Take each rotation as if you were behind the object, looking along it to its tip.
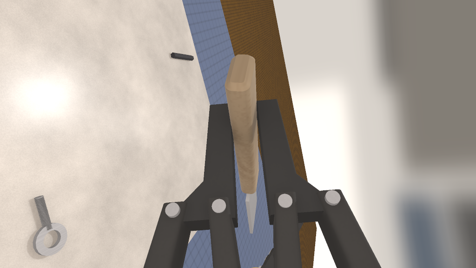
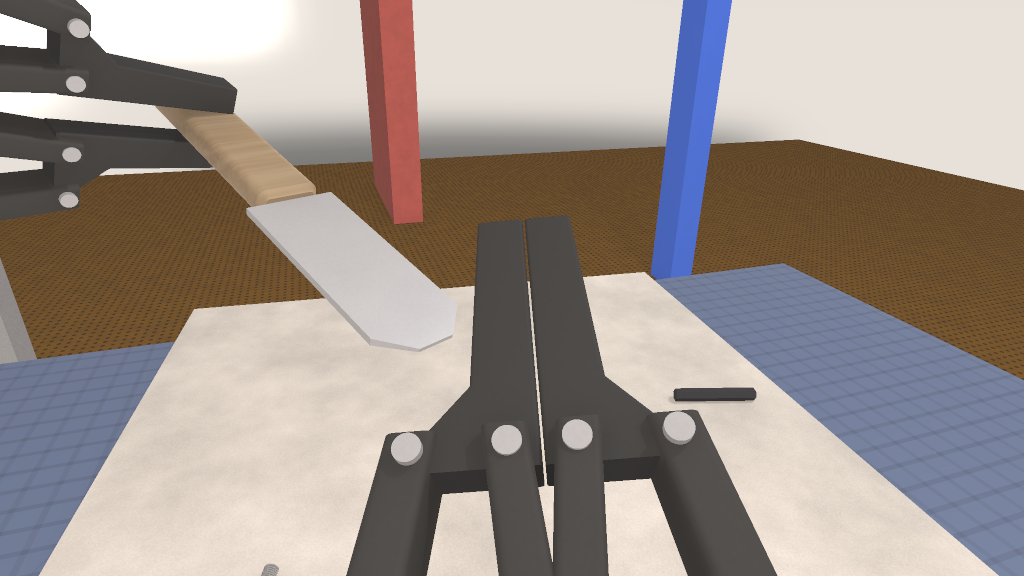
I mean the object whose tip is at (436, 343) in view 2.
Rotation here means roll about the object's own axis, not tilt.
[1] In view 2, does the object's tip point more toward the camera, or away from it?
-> toward
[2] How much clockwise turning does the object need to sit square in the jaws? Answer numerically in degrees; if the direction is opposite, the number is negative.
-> -12
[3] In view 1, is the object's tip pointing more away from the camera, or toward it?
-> away
